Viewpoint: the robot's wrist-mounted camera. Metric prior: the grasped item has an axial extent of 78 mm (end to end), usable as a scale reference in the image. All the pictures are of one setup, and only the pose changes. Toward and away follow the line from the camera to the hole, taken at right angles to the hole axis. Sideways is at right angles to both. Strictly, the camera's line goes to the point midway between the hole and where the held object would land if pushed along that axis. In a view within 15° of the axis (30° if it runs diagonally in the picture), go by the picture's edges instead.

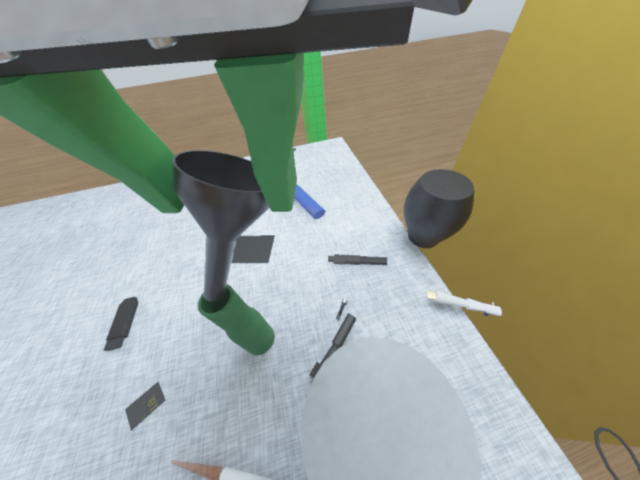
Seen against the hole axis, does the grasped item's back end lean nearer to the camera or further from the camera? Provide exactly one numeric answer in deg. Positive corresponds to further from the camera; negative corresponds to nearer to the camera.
-9
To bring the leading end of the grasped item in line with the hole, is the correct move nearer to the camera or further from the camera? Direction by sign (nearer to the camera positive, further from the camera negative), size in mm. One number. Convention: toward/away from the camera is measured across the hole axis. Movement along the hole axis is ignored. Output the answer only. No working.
+1.0
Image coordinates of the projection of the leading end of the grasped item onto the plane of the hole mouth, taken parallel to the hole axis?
(216, 296)

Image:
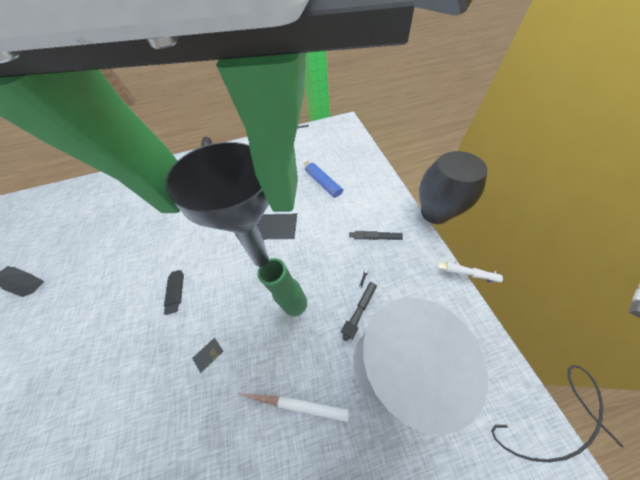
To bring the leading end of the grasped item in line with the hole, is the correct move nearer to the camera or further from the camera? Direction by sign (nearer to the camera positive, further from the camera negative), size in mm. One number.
+6.1
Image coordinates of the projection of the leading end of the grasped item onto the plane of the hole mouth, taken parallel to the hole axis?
(265, 266)
